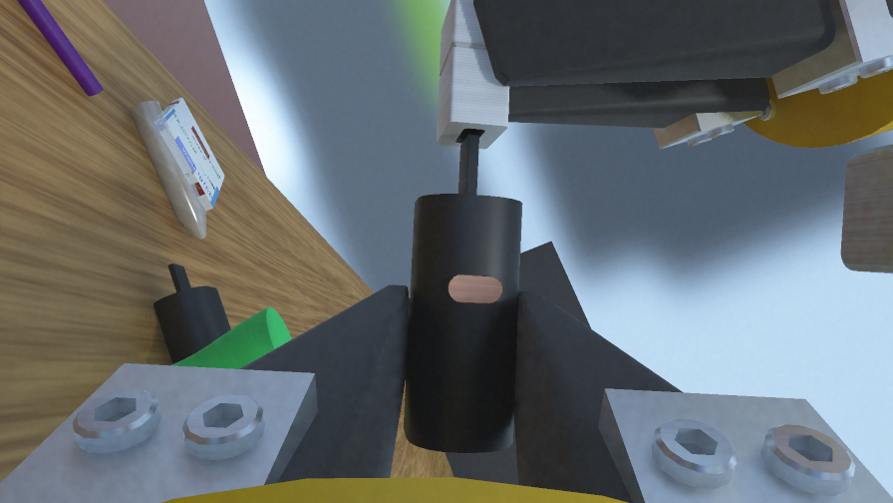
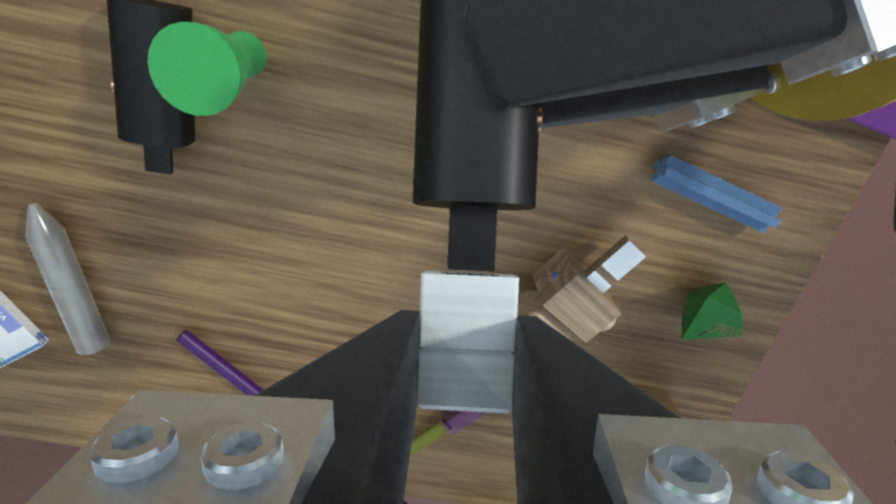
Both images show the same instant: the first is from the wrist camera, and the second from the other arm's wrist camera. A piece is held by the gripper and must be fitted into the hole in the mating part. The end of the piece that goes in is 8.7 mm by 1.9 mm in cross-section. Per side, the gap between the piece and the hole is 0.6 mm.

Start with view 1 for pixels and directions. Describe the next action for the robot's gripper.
It's lined up and straight, so slide it straight in.
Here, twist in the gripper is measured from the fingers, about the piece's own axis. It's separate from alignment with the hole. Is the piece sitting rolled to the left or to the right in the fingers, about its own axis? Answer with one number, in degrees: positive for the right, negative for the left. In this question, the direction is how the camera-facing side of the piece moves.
10.5
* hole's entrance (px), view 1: [469, 136]
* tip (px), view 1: [469, 140]
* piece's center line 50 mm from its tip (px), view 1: [457, 414]
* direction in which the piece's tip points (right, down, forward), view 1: [0.05, -1.00, 0.04]
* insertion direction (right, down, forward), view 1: [0.04, -1.00, 0.04]
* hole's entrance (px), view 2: [469, 274]
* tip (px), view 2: [470, 270]
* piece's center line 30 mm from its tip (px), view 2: [477, 106]
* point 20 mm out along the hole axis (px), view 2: [474, 164]
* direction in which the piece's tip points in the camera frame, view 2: [-0.04, 1.00, 0.02]
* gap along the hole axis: 1 mm
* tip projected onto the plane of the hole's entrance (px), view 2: [470, 274]
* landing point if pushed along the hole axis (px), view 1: [469, 136]
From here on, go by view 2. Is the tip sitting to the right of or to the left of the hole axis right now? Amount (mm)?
0 mm
